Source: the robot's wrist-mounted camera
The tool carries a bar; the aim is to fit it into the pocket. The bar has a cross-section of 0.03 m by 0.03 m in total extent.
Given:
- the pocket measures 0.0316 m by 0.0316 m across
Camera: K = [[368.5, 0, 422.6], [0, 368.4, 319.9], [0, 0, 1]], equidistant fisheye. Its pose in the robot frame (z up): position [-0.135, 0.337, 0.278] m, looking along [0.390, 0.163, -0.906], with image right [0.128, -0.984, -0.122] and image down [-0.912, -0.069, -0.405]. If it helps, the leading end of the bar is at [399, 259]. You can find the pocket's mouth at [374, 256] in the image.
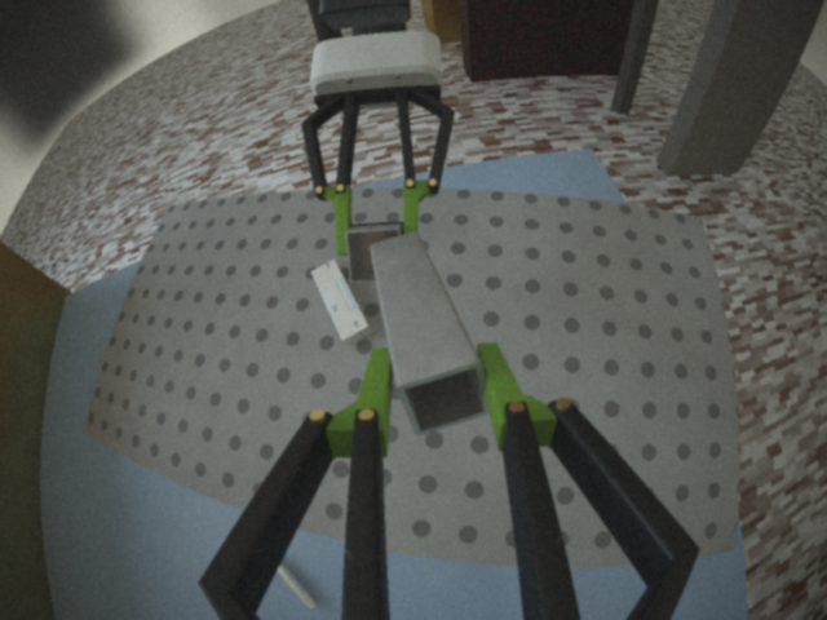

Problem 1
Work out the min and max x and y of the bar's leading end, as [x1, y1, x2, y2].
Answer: [368, 230, 427, 286]
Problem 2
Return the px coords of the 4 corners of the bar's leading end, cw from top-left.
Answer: [368, 245], [417, 230], [427, 272], [382, 286]
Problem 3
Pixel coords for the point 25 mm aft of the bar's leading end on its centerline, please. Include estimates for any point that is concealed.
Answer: [405, 278]
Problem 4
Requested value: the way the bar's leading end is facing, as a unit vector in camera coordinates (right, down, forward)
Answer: [-0.20, -0.57, 0.80]
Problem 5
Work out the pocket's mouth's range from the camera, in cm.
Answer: 23.4 cm
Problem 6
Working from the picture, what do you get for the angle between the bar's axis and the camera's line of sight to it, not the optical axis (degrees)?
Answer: 27°
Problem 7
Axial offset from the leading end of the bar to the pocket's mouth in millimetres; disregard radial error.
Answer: Can't tell exactly from this far: roughly 0 to 13 mm. A closer look would settle it.
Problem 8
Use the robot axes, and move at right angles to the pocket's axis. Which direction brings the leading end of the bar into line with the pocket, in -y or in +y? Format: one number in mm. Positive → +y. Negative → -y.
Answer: 16.4
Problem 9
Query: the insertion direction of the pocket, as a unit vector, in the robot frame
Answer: [0.71, 0.16, -0.68]
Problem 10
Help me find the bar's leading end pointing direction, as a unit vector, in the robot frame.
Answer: [0.81, 0.36, -0.47]
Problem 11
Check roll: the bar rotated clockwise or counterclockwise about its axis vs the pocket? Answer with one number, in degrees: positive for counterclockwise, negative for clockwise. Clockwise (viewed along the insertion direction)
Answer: 12
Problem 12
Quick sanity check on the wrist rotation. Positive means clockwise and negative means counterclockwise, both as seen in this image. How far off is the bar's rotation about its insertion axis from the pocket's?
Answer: -12°
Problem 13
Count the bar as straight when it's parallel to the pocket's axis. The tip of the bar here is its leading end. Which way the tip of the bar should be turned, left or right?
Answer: It should be turned to the right.
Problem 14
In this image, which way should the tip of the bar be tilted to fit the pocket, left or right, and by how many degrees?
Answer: Right, 12 degrees
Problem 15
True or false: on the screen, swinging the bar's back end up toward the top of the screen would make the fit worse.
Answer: False
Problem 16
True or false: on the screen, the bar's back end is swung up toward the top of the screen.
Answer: False
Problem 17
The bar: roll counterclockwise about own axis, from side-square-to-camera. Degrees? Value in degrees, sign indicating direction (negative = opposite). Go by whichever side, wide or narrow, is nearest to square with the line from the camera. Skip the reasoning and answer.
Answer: -2
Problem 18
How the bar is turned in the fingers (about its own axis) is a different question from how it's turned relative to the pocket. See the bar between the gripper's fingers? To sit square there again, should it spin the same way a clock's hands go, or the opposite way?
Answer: It should spin the same way as a clock's hands, by 11°.
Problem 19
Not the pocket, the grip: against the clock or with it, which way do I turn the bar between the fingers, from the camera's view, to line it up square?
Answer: with
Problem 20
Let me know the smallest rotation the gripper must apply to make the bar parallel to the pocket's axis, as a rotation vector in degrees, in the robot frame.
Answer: [-10, 12, -8]
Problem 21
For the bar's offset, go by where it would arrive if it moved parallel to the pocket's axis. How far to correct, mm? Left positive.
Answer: 16.6 mm
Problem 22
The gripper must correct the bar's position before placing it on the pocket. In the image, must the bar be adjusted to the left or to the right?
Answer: To the left
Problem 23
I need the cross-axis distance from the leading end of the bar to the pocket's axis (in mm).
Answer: 16.6 mm
